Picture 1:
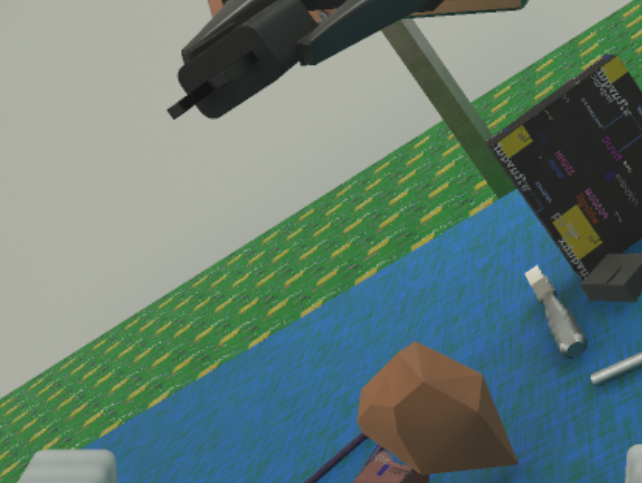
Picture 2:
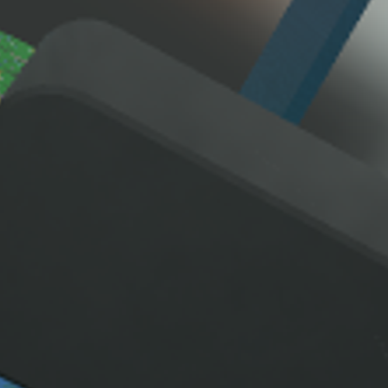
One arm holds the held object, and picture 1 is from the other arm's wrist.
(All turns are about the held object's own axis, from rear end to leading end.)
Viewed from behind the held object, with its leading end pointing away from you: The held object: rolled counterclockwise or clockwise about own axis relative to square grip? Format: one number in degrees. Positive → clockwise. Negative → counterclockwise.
26
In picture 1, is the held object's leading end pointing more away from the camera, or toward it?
Toward
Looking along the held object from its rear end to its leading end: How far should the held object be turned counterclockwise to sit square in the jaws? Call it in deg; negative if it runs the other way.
26
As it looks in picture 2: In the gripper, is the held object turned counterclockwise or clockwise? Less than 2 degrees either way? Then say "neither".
Clockwise
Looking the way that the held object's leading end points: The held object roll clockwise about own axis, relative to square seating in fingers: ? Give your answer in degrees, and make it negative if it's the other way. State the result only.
26
